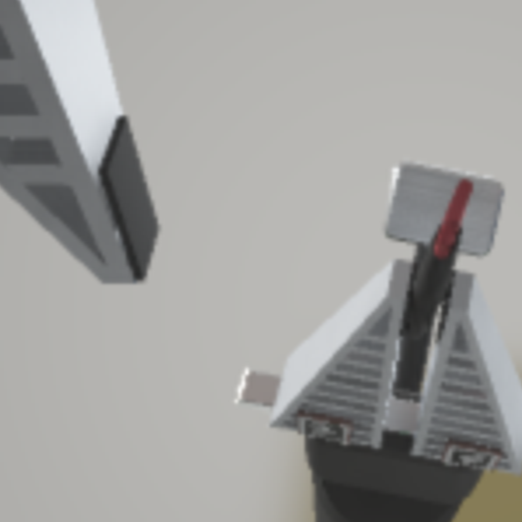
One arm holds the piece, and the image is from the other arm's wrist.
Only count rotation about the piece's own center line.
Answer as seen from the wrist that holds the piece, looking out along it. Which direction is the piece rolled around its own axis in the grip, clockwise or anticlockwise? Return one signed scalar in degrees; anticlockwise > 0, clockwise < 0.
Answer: 10
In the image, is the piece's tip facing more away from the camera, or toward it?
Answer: toward
